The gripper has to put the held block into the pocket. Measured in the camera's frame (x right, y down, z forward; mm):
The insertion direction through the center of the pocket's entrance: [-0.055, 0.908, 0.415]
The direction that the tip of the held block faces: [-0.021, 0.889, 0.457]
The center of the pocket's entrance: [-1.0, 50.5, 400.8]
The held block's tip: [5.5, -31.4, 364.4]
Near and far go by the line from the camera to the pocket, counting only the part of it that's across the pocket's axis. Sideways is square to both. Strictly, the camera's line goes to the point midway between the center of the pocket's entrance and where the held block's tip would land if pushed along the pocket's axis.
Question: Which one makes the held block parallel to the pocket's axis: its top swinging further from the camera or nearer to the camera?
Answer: Further
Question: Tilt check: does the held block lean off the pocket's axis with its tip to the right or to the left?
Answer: Right
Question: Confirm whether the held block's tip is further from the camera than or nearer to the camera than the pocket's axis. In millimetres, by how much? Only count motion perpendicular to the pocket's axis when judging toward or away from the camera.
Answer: 1.0 mm further
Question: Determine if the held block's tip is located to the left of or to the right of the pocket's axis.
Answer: Right
